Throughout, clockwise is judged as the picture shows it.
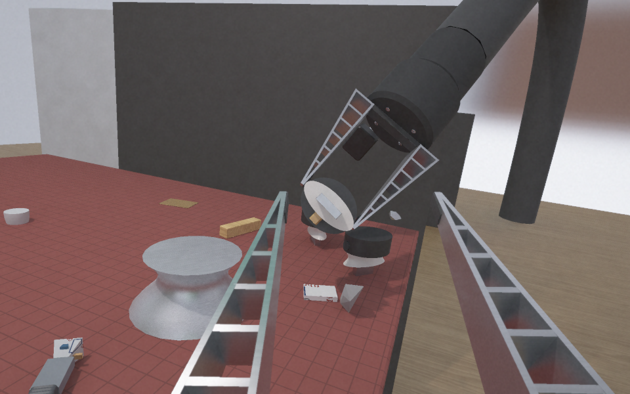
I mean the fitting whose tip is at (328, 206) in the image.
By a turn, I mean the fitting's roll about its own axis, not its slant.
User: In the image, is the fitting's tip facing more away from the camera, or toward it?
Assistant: Toward
